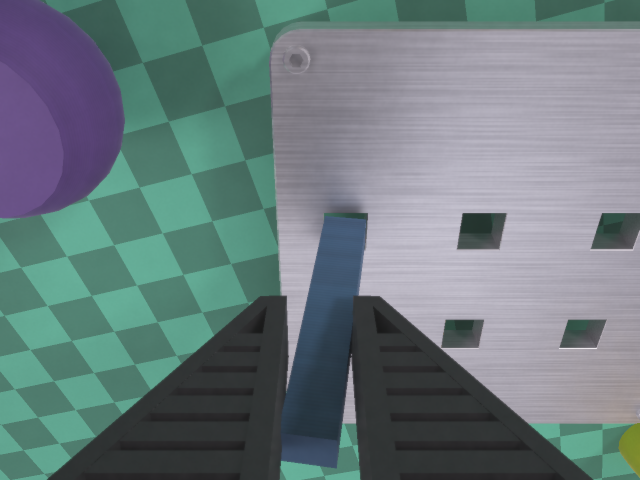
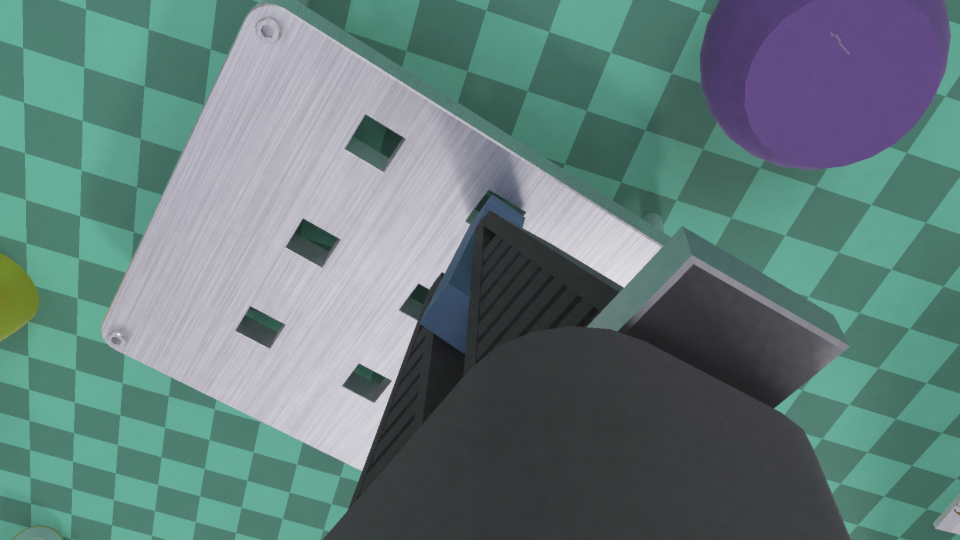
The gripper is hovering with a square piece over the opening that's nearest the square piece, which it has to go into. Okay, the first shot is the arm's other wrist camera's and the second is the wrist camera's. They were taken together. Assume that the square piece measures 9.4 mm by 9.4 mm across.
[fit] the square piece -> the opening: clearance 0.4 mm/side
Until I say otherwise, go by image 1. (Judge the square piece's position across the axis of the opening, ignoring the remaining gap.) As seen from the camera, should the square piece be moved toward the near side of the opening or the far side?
far
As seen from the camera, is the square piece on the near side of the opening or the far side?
near
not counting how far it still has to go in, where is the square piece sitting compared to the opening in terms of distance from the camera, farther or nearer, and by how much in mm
nearer, 0.7 mm
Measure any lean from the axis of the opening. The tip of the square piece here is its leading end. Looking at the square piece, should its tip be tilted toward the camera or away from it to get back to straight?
away
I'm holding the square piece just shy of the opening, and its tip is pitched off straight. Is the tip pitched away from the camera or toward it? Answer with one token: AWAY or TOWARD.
TOWARD
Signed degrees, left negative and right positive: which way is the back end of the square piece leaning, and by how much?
-9.2°
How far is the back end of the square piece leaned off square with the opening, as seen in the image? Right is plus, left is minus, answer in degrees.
-9.2°
